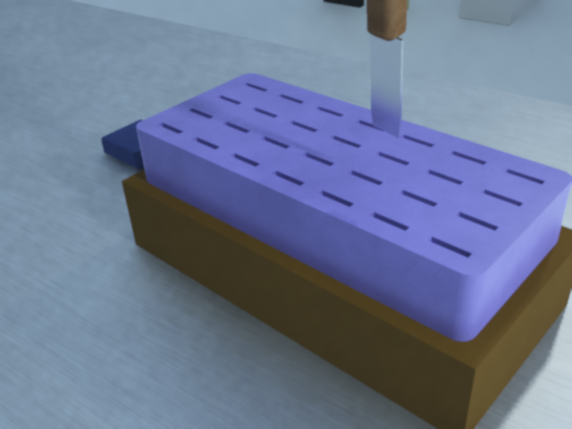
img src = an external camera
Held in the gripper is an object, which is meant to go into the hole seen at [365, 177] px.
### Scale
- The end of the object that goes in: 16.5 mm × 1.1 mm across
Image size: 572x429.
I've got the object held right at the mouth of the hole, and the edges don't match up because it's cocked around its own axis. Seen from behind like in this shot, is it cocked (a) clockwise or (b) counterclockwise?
a

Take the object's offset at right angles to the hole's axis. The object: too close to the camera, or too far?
Too close

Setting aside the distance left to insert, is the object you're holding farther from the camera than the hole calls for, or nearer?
Nearer

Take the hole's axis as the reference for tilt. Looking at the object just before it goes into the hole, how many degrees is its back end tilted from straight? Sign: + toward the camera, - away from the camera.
+10°

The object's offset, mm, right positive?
8.8 mm

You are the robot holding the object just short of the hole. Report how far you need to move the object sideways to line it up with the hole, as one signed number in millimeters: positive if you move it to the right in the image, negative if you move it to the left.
-8.8 mm

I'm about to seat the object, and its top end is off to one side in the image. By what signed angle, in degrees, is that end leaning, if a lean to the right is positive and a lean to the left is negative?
-2°

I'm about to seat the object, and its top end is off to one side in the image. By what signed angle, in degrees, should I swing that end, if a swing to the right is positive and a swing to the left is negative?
2°

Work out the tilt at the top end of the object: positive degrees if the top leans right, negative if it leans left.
-2°
